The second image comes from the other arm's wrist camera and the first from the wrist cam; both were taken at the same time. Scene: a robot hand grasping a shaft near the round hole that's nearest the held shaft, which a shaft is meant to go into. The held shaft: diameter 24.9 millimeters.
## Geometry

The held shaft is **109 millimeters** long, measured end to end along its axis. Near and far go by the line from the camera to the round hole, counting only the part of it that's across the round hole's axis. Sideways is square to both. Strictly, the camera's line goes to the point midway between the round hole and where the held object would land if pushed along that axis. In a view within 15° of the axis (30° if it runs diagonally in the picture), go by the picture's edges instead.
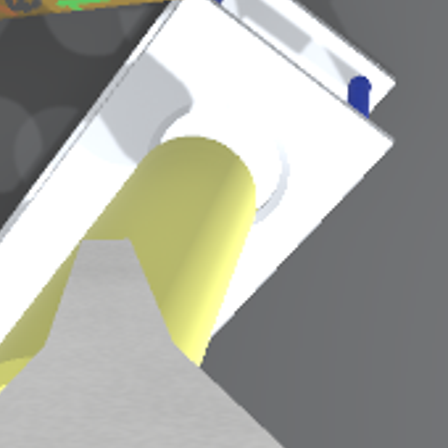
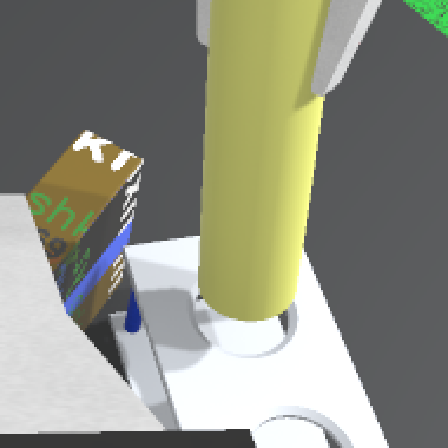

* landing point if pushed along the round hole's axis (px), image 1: (204, 168)
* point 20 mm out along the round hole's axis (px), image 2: (257, 267)
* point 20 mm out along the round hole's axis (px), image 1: (202, 211)
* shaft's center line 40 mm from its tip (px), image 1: (157, 263)
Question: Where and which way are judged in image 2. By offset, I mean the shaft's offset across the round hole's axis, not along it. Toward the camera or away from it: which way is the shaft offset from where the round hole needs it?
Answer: Toward
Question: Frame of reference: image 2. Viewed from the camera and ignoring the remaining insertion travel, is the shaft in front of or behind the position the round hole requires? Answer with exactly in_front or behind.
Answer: in_front
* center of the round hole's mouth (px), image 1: (217, 168)
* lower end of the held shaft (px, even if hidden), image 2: (246, 288)
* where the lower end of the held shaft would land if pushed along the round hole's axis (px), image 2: (237, 316)
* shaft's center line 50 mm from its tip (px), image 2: (260, 145)
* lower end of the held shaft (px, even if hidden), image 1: (194, 195)
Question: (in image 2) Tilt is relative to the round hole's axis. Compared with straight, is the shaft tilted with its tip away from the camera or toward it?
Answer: It's tilted with its tip toward the camera.
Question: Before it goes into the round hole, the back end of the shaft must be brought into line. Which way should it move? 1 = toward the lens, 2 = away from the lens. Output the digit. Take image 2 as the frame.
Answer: 1
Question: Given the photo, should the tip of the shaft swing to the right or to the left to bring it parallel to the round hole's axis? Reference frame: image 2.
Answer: left
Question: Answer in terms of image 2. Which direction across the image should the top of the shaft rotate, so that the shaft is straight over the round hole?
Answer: Right
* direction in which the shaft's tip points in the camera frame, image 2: [0.08, 0.68, 0.73]
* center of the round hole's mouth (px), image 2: (242, 310)
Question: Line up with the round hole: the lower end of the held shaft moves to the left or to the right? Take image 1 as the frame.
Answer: right
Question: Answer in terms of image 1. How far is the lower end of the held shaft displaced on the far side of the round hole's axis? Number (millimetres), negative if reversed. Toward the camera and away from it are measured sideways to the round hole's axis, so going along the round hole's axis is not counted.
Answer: 0.7
